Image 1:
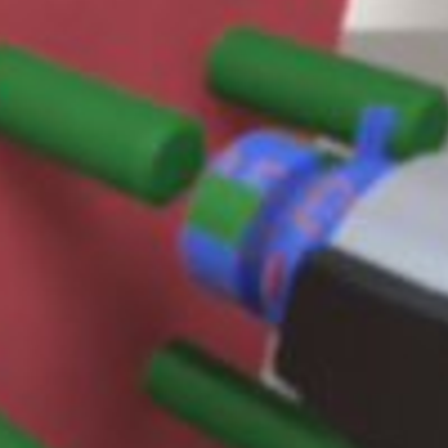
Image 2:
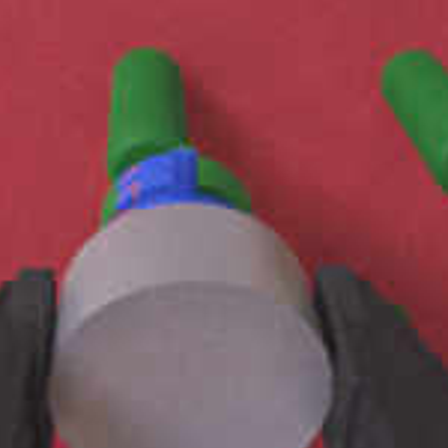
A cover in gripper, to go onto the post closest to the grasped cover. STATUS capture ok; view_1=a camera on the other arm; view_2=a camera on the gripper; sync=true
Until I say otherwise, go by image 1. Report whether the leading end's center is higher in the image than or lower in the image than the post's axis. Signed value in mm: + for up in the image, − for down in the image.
-2.6

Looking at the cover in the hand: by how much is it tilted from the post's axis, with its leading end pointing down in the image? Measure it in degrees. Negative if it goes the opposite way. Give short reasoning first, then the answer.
Leading end at x=244, y=212
10 mm back along its center line: x=297, y=236
If it were straight, that would be at x=297, y=236
The difference has a component of 0.0 px down in the image
At about 7.01 px/mm, that's 0.0 / 7.01 = 0.0 mm
Its tail end leans asin(0.0 / 10) = 0° that way
Final answer: 0

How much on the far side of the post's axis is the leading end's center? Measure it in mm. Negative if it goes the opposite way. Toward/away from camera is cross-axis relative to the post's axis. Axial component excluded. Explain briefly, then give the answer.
Image 1: leading end at x=244, y=212, post at x=178, y=164
Image 2: leading end at x=177, y=222, post at x=149, y=171
Let g be the gap along the axis, d the offset away from image 1's camera, and s the offset downward in image 1
s ≈ 2.6 mm
In image 1 it looks 11.6 mm out along the axis: 0.77 g + 0.64 d = 11.6
In image 2 it looks 4.6 mm across the axis (right is positive): 0.92 d - 0.4 s = 4.6
Solving: g = 10.0 mm, d = 6.1 mm
Final answer: 6.1
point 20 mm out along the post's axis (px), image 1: x=282, y=209
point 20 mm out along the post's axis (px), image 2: x=150, y=226
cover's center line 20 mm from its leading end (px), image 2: x=182, y=286
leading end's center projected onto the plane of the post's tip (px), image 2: x=175, y=194
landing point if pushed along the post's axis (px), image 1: x=195, y=190
